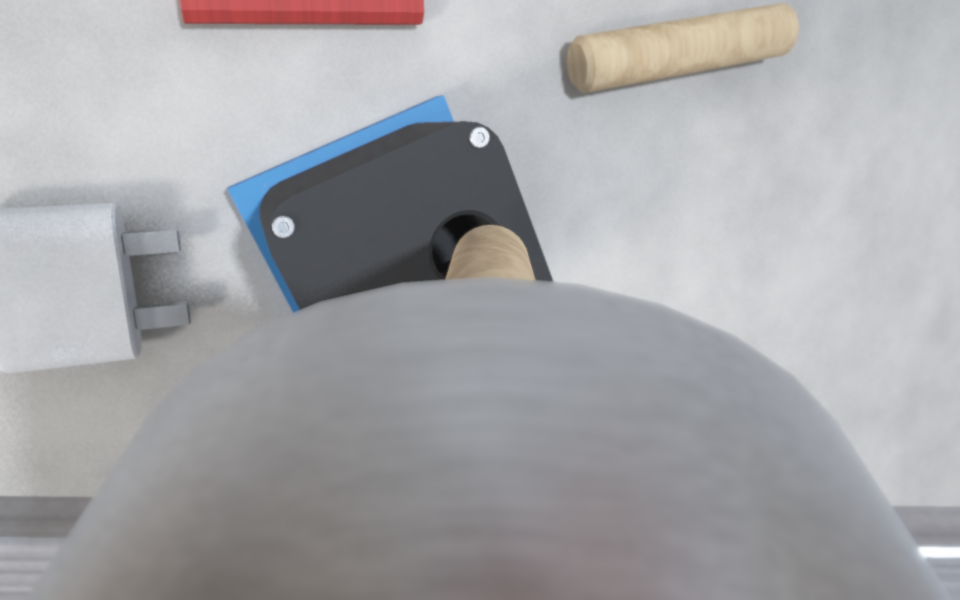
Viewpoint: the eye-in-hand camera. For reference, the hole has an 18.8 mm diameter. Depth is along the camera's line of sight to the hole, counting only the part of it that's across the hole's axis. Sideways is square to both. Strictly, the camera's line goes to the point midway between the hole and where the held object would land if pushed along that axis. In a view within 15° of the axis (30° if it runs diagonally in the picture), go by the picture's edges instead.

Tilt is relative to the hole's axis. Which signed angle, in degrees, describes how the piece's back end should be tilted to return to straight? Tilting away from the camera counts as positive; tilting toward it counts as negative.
+18°
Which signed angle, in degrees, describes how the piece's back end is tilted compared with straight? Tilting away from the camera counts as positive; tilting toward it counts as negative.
-18°
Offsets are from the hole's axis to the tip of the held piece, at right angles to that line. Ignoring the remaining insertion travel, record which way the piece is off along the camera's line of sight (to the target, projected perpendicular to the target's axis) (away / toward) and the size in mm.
Away, 0.9 mm
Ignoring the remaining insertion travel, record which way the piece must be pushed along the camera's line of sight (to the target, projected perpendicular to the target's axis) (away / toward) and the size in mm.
Toward, 0.9 mm
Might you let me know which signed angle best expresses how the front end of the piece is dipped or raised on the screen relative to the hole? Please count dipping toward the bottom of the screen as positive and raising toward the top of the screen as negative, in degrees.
-10°
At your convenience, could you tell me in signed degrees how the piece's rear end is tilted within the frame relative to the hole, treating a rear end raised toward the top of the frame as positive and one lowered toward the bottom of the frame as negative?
-10°
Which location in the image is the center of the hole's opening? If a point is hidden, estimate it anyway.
(468, 250)
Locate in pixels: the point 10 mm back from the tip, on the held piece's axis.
(490, 269)
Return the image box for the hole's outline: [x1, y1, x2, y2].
[433, 214, 501, 285]
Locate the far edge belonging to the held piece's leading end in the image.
(515, 276)
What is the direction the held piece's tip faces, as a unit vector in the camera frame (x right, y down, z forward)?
[0.02, -0.25, 0.97]
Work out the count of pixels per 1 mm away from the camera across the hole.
3.6
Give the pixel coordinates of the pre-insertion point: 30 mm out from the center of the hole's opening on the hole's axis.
(511, 273)
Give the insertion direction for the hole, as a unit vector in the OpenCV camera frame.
[-0.33, -0.23, 0.91]
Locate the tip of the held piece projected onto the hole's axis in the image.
(487, 260)
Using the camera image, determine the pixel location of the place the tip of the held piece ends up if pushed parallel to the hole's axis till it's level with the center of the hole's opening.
(471, 251)
